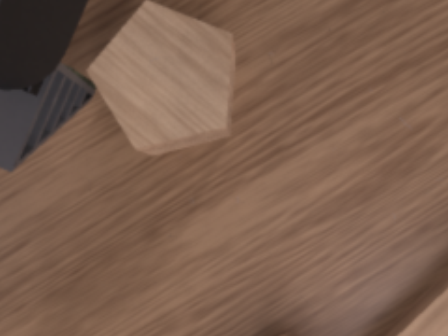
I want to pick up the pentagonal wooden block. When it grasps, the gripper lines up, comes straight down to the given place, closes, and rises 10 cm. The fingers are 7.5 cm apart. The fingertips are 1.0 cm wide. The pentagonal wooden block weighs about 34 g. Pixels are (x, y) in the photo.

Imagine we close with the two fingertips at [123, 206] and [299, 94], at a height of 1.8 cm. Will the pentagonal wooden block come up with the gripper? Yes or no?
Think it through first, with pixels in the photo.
Way in: clear.
The fingers overlap it by 1.6 cm from their tips.
They only catch its edge, so the first finger pushes it aside.
Answer: No
